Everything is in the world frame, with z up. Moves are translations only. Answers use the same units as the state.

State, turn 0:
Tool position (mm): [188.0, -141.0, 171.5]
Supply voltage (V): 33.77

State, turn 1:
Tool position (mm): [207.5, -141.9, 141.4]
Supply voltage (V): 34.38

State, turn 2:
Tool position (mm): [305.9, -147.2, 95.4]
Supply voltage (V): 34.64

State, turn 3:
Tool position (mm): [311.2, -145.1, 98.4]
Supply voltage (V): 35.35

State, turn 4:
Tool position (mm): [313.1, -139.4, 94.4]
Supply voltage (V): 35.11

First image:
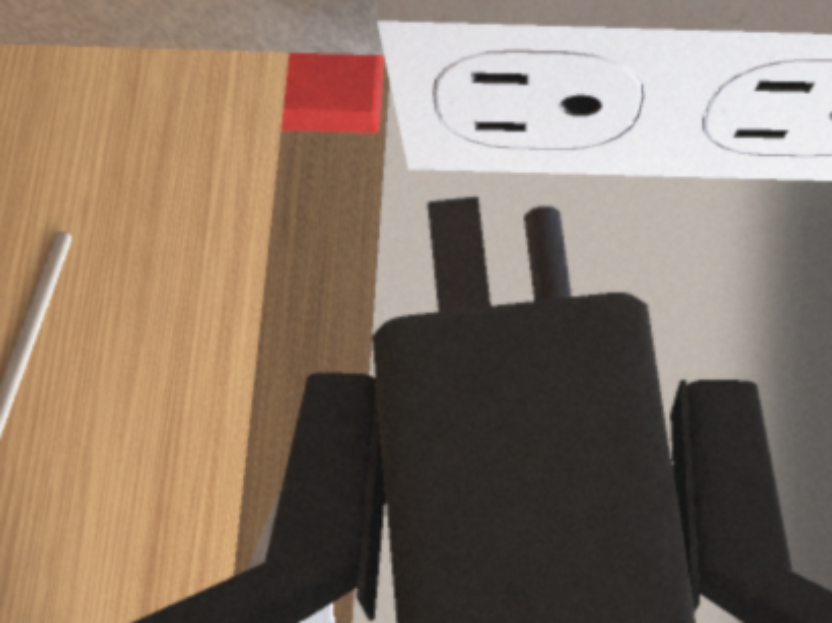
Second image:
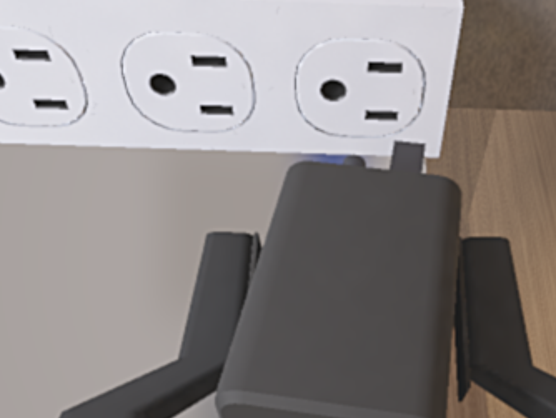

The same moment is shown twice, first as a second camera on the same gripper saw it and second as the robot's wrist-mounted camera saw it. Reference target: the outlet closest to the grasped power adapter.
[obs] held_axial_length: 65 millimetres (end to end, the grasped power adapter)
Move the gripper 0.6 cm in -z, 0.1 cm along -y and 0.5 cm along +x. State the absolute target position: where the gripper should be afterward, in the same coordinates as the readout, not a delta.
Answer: [318.1, -140.4, 88.4]
